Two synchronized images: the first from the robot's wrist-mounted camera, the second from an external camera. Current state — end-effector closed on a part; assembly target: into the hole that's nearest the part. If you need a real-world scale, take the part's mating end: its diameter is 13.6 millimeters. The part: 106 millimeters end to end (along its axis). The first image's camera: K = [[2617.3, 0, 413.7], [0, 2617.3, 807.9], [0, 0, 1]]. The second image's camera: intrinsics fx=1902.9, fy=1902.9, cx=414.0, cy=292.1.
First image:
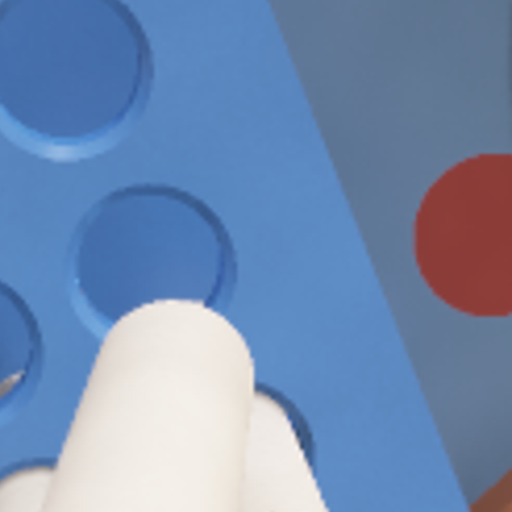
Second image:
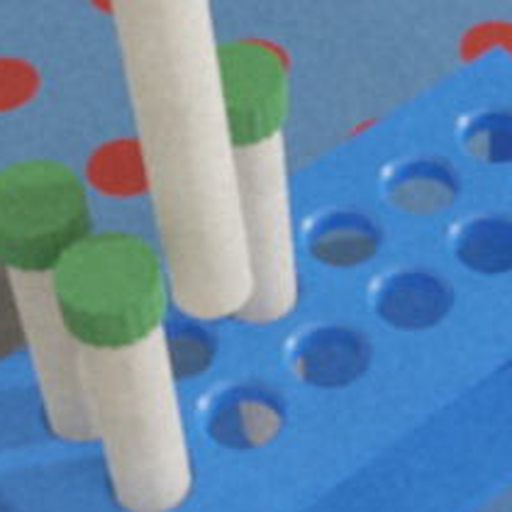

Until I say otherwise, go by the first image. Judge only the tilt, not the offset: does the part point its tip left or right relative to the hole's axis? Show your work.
Tip at (175, 376)
30 mm back along its center line: (152, 470)
If it were straight, that would be at (201, 467)
The difference has a component of 48.6 px left
At about 13.29 px/mm, that's 48.6 / 13.29 = 3.7 mm
Its rear end leans asin(3.7 / 30) = 7° that way, so its tip points right
=> right
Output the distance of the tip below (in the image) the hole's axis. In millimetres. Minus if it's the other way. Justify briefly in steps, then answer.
Tip at (175, 376), hole at (151, 271)
Gap along the axis ≈ 36.8 mm
Pushed straight in, it lands at (151, 291)
Its miss has a component of 20.0 px down in the image
Scale that way ≈ 10.15 px/mm
Offset = 20.0 / 10.15 = 2.0 mm
=> +2.0
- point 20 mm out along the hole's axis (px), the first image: (163, 313)
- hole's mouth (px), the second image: (241, 413)
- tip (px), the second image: (212, 292)
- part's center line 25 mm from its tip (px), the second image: (192, 182)
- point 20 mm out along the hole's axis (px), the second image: (232, 348)
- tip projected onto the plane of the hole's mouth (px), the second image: (231, 416)
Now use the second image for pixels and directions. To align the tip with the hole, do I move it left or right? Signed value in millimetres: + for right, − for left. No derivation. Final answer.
+1.9
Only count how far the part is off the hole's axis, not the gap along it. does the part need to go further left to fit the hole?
no
